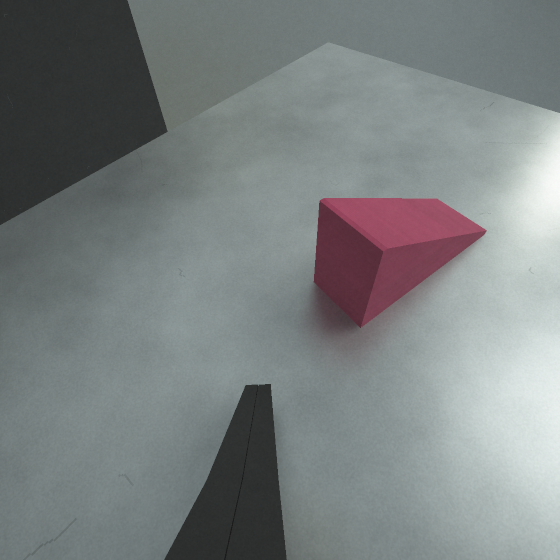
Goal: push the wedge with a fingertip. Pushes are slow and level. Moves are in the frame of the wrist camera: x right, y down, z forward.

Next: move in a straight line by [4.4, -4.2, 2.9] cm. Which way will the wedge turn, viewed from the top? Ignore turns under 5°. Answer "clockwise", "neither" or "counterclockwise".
neither
